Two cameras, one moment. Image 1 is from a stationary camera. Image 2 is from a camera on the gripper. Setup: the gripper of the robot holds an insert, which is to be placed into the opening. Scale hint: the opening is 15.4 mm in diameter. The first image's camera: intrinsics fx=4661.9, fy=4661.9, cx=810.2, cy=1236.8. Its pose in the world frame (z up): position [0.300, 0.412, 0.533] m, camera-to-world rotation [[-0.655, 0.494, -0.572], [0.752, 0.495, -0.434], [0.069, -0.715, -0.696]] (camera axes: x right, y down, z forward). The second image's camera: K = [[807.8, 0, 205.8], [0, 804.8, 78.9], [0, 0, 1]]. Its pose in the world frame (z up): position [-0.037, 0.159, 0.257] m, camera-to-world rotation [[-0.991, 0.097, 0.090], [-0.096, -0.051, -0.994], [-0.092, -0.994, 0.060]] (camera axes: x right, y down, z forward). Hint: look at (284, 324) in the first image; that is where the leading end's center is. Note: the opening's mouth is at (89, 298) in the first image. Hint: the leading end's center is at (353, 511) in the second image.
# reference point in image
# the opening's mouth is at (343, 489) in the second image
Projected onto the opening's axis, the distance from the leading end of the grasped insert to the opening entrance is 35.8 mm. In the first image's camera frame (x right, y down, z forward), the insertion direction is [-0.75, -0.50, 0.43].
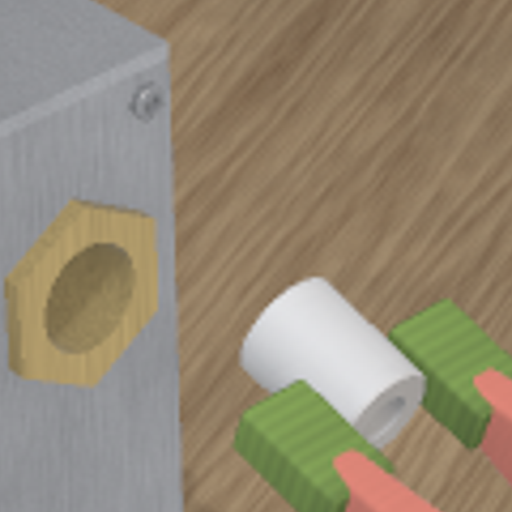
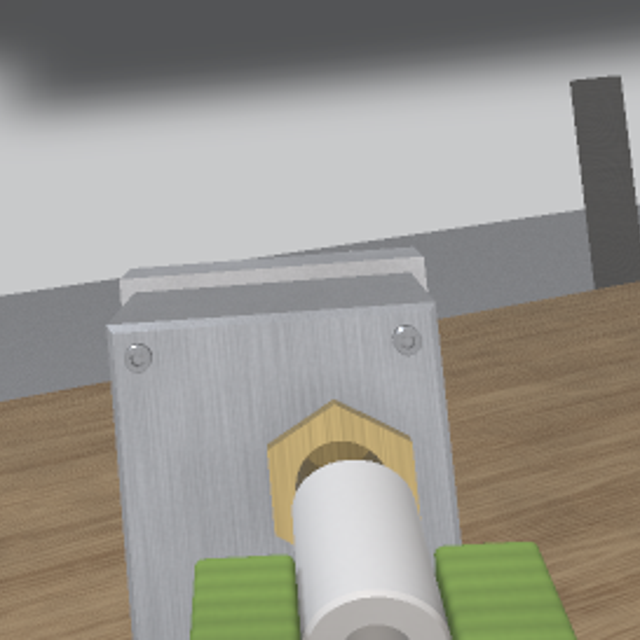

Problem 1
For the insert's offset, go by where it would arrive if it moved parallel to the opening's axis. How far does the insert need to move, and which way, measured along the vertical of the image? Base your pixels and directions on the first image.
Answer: 9.6 mm toward the bottom

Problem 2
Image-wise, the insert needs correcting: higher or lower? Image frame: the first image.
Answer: Lower

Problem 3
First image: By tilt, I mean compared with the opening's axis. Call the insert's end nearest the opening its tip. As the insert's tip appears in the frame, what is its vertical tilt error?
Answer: Tip tilted up

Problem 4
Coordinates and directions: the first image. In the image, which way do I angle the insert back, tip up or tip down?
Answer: Tip down

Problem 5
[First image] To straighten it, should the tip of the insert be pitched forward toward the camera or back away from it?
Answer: The tip should be pitched back away from the camera.

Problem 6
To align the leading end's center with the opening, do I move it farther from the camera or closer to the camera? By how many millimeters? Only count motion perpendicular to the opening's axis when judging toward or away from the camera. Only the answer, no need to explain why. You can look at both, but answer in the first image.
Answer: 9.3 mm farther

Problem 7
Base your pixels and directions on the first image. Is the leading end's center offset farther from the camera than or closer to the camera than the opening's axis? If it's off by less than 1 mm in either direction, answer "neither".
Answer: Closer

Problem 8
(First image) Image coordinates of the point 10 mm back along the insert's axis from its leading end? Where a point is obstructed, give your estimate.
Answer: (340, 377)

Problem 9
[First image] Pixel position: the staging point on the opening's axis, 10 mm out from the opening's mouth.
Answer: (143, 330)

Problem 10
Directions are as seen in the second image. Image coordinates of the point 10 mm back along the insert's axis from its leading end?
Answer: (365, 583)

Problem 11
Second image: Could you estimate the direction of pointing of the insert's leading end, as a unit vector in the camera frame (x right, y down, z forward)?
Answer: [0.05, -0.27, 0.96]

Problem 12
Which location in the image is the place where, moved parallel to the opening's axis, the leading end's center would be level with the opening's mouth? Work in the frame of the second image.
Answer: (335, 405)

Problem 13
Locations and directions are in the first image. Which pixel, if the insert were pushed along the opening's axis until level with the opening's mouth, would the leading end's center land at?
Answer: (85, 208)

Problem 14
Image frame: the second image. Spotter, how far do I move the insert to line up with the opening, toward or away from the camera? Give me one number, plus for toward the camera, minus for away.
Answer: -13.3 mm
